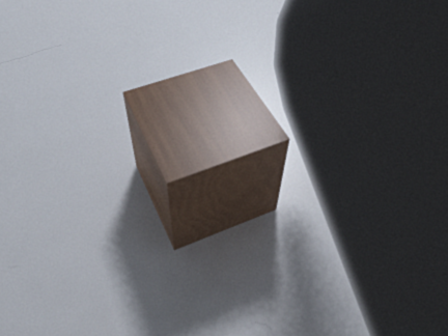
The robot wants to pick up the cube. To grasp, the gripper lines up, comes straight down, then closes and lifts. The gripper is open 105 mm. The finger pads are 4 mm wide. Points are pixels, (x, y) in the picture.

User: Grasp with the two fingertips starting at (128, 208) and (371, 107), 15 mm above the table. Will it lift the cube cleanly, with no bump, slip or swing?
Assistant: Yes.
